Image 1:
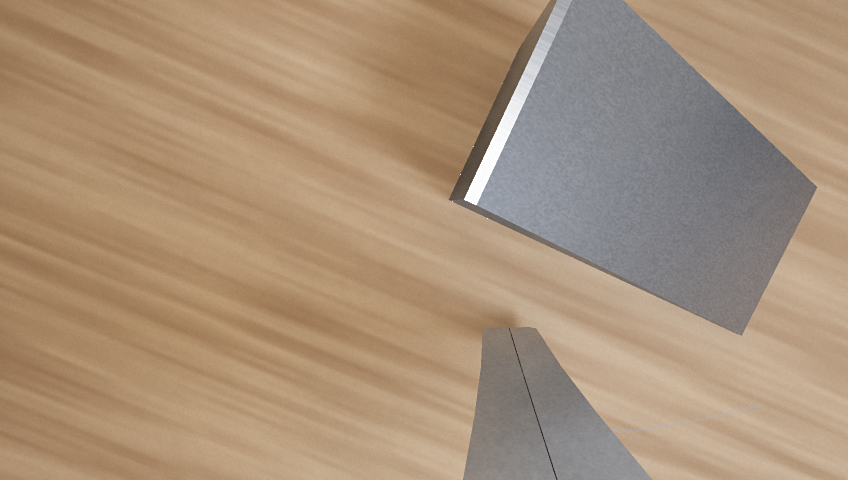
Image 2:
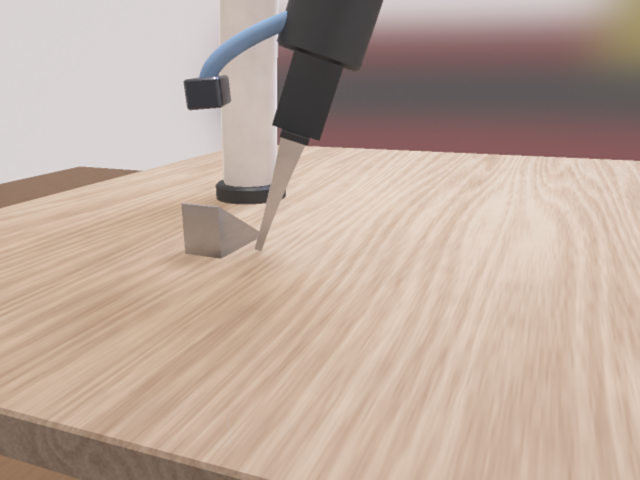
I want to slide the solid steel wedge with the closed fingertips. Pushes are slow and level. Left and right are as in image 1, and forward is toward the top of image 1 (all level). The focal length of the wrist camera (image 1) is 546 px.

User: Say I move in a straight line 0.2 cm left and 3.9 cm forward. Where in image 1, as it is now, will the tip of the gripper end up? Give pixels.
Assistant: [499, 171]

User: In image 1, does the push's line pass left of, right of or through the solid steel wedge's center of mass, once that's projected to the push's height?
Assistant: Left of it

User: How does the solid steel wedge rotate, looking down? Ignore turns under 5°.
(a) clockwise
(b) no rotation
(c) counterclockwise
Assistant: a

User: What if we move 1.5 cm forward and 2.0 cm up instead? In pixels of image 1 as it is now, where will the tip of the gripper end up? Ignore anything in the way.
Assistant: [524, 288]

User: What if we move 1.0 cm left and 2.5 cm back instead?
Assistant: [466, 439]

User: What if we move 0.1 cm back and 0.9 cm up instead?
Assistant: [514, 353]

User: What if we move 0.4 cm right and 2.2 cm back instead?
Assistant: [524, 430]
